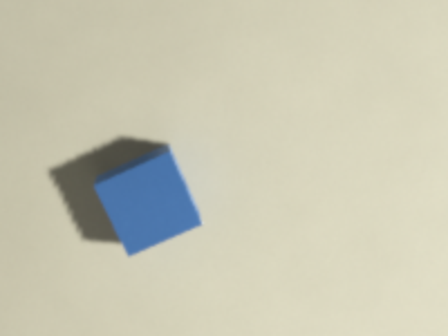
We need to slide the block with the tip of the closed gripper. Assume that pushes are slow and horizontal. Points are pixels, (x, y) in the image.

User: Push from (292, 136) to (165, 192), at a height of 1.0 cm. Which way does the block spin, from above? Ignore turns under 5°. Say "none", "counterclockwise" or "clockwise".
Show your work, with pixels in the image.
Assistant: In the image, it goes mostly left.
The center of mass is at (148, 200).
The push's line passes through the center of mass.
Pushing left, through the center of mass, slides it with almost no turn.
Answer: none
